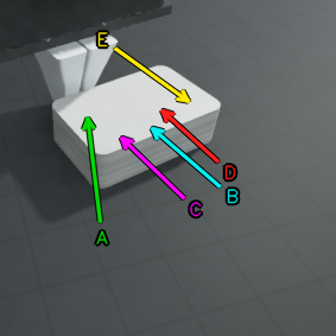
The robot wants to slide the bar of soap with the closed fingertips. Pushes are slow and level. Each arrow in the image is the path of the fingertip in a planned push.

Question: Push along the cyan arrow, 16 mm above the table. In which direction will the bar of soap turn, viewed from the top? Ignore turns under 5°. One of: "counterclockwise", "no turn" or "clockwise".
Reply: no turn
